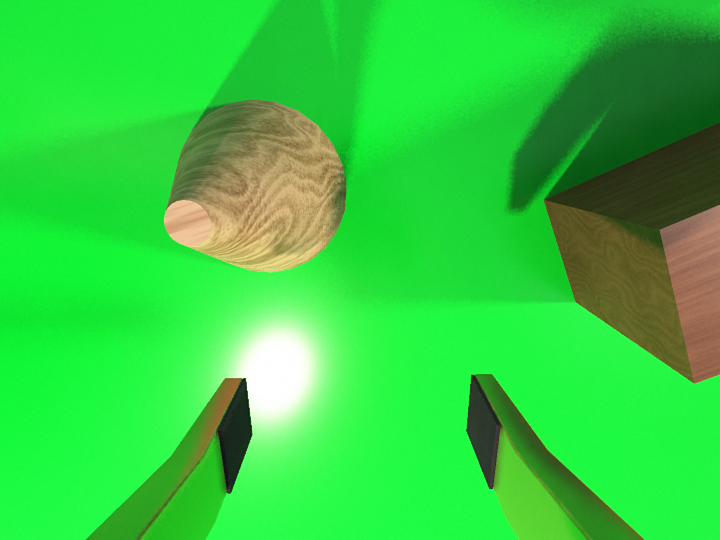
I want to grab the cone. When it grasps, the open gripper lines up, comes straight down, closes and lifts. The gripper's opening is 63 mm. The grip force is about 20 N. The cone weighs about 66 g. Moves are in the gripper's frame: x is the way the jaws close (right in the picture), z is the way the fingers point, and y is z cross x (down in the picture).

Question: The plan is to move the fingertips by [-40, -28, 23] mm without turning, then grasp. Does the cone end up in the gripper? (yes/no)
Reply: no

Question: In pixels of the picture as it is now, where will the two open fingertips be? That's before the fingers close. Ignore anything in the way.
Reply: [135, 288] and [330, 286]
